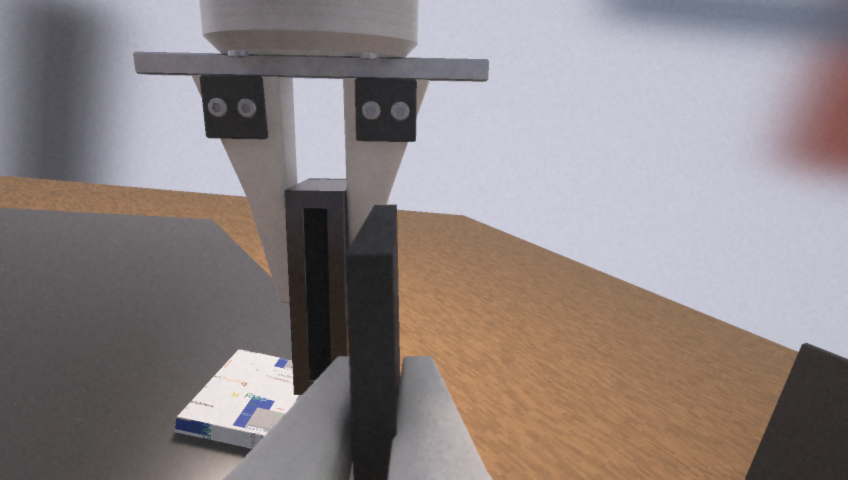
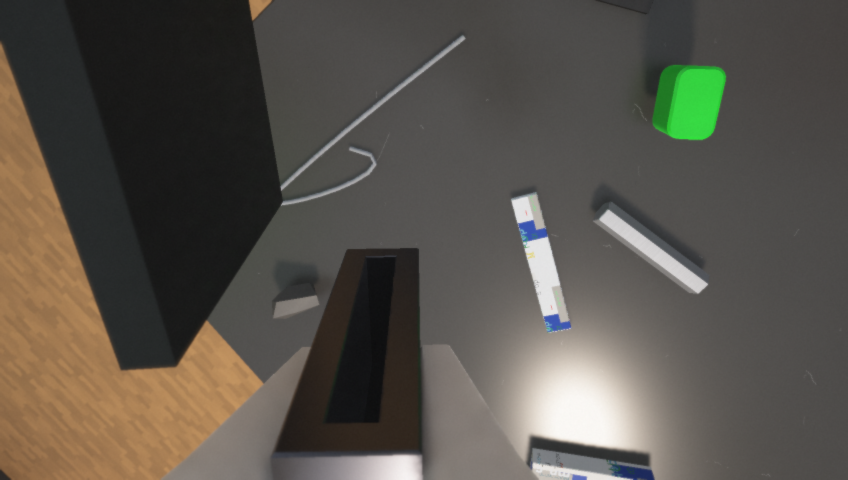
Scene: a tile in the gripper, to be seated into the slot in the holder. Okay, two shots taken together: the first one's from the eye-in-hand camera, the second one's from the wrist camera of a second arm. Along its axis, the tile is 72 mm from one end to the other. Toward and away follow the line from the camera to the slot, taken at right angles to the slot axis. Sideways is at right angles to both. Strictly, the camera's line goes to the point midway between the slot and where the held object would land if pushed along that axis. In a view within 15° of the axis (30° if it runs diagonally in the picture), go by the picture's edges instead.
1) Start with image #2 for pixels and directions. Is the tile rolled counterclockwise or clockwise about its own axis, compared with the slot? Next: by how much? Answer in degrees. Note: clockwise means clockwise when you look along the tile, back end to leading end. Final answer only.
counterclockwise, 2°
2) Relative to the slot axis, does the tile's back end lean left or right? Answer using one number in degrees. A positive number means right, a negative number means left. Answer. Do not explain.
-3
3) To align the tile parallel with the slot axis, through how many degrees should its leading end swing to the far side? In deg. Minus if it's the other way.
-3
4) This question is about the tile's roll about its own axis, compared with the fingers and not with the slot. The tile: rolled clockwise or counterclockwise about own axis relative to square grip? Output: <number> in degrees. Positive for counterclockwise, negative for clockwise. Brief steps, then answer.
Across its leading end, its midline runs from [208, 261] to [246, 259]
Square in the fingers, that would run from [208, 261] to [246, 259]
So it's rolled about 0°
Final answer: 0
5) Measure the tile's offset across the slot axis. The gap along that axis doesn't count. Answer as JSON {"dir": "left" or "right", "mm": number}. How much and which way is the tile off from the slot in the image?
{"dir": "left", "mm": 22.6}
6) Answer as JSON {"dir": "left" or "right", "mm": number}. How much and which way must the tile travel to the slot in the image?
{"dir": "right", "mm": 22.6}
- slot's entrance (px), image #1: [317, 298]
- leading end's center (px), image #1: [387, 302]
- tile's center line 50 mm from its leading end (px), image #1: [380, 379]
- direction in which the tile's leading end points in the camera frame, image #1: [-0.05, -0.16, 0.99]
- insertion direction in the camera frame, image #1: [-0.01, -0.23, 0.97]
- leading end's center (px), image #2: [227, 260]
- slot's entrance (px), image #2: [370, 314]
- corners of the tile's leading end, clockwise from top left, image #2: [254, 204], [283, 202], [177, 368], [121, 371]
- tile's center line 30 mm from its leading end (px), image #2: [183, 66]
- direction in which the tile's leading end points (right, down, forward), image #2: [0.04, 0.91, 0.41]
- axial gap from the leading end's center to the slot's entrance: 12.3 mm
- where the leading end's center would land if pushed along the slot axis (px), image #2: [238, 327]
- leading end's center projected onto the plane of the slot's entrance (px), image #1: [390, 288]
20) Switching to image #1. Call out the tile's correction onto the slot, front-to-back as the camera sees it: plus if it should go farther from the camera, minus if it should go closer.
+11.3 mm
